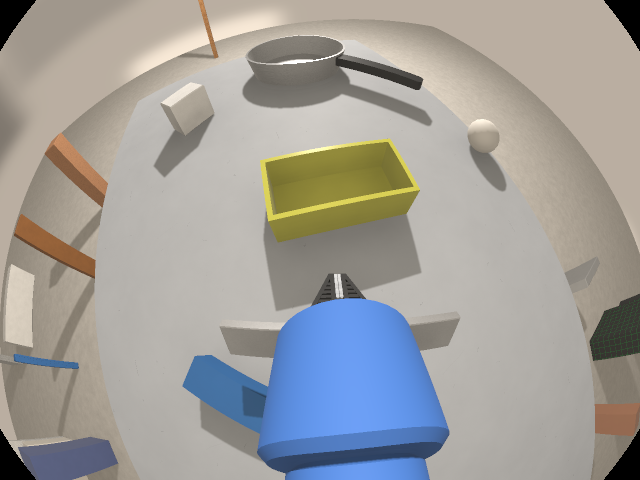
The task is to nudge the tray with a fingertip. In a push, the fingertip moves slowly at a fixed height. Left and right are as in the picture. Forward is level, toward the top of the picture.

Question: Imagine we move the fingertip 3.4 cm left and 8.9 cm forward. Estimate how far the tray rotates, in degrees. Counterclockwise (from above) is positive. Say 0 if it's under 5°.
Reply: -41
